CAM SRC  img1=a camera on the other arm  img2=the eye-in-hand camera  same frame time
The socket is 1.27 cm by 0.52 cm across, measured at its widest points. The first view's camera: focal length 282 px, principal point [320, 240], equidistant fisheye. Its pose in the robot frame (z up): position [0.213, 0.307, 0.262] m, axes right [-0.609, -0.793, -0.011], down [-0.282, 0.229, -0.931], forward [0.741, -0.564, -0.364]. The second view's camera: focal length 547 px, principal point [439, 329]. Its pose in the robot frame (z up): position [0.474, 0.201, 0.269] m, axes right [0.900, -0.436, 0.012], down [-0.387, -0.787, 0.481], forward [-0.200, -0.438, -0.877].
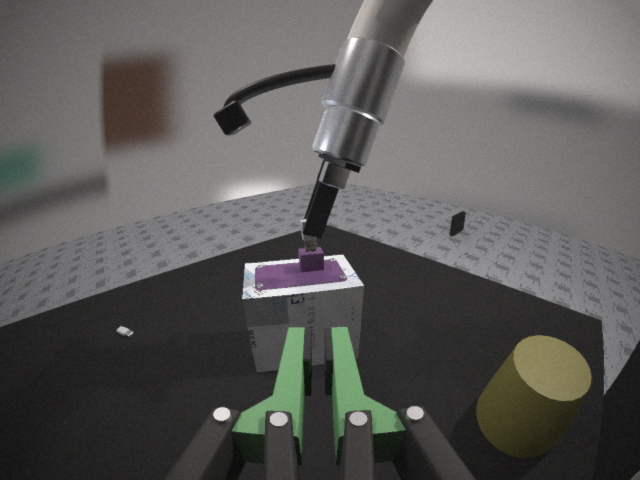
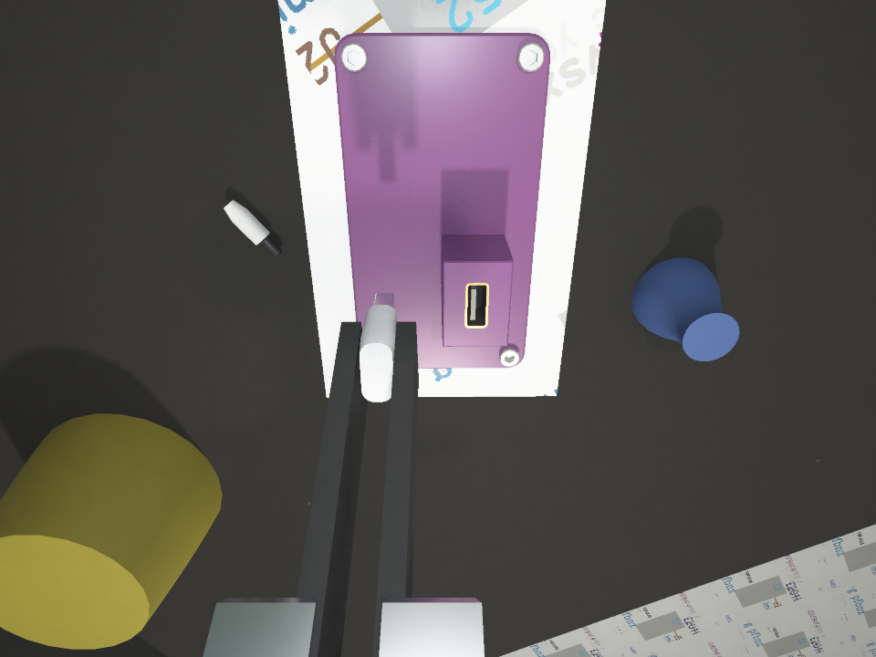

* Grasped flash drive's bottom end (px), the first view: [311, 249]
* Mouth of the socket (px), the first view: [310, 250]
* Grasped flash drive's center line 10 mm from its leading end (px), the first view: [309, 240]
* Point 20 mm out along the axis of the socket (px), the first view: [310, 234]
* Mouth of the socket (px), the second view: [476, 306]
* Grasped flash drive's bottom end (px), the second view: [385, 315]
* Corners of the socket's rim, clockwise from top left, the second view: [468, 285], [487, 285], [485, 326], [466, 326]
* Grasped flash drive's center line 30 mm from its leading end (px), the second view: [377, 367]
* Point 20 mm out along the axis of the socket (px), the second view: [482, 342]
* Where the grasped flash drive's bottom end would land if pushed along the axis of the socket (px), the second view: [389, 294]
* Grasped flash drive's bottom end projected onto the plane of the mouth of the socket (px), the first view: [311, 259]

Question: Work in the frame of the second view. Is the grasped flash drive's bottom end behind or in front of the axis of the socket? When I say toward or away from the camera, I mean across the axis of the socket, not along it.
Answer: In front

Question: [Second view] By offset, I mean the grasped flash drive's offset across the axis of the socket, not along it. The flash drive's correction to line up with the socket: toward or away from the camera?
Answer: Away

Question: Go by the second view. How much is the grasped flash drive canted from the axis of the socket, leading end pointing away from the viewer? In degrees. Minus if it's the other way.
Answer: 6.3

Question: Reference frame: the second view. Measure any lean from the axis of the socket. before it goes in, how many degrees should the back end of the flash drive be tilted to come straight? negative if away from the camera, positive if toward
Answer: -6.3°

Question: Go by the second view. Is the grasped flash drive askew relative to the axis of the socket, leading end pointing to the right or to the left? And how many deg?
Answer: Left, 1.4°

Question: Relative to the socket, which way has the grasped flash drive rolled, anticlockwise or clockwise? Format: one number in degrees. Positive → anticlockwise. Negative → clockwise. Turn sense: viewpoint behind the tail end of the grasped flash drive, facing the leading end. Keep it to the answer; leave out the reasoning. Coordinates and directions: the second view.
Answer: 0.0
